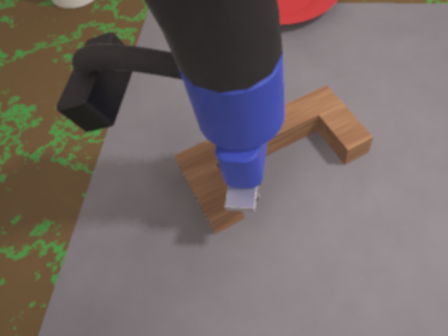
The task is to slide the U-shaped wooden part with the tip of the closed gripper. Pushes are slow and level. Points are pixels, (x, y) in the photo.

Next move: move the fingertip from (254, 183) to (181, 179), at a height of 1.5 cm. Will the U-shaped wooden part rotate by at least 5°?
Yes
